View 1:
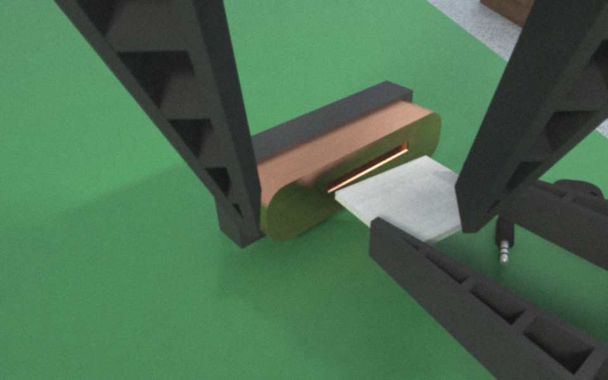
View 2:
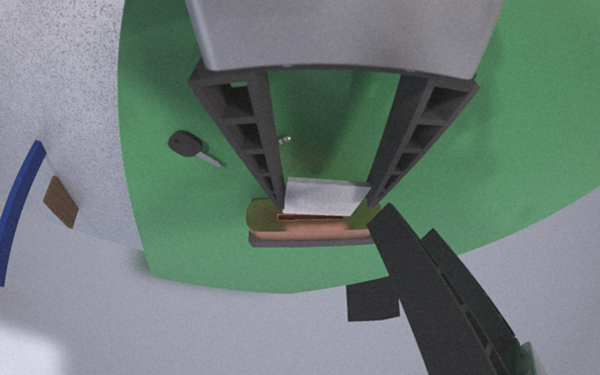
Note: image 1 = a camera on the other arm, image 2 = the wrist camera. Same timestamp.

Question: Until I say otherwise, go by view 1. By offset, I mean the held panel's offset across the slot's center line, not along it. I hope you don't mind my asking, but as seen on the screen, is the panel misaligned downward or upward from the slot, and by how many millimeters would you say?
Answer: Downward, 1.8 mm
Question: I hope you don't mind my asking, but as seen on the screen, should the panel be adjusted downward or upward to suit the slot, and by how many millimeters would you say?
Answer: Upward, 1.8 mm
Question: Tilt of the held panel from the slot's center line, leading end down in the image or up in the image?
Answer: Up
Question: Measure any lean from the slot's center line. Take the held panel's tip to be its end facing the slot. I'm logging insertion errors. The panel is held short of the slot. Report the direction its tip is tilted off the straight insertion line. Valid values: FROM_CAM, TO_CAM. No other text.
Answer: FROM_CAM
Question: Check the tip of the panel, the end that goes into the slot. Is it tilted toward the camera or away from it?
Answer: Away from it
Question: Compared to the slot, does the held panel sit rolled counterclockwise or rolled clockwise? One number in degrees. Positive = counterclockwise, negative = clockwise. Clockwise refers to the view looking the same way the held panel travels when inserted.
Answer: -1
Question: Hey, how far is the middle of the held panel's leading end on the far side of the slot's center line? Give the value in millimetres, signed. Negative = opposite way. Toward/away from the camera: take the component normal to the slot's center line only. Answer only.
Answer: -4.3
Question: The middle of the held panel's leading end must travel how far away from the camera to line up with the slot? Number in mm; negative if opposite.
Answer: 4.3
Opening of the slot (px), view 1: [370, 165]
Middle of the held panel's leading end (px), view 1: [382, 176]
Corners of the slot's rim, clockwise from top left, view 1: [328, 183], [408, 142], [407, 149], [329, 191]
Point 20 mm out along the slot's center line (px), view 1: [403, 182]
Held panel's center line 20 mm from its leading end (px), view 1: [413, 197]
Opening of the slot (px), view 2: [310, 216]
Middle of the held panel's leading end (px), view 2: [317, 212]
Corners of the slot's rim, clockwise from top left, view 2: [278, 214], [342, 213], [343, 218], [278, 219]
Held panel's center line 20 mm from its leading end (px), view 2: [322, 200]
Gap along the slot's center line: 11.4 mm
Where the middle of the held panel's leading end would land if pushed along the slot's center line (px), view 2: [316, 218]
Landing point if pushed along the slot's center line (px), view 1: [364, 166]
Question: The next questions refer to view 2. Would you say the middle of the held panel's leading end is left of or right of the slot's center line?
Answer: Right
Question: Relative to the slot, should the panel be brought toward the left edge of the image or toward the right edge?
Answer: It should be brought toward the left edge.
